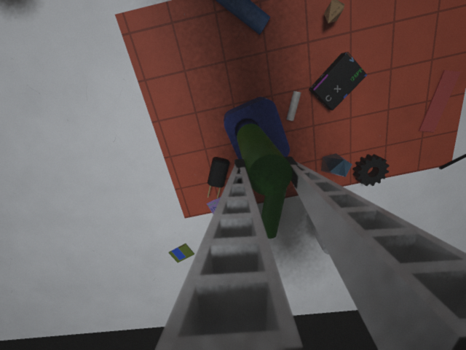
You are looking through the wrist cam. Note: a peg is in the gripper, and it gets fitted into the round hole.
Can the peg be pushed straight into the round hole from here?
Yes. It's lined up and straight, so push it straight in.
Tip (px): (250, 137)
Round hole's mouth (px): (247, 131)
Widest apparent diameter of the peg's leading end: 27 px
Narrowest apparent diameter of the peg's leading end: 26 px
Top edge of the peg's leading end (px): (250, 123)
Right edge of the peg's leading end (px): (263, 137)
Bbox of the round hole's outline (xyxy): [235, 118, 259, 143]
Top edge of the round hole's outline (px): (247, 118)
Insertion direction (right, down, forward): [-0.04, -0.40, 0.92]
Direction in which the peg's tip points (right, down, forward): [-0.04, -0.40, 0.92]

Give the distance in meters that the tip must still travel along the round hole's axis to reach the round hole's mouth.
Unclear from nearly end-on: about 0.0110 to 0.0370 m. A look from the side would settle it.
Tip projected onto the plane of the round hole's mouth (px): (247, 131)
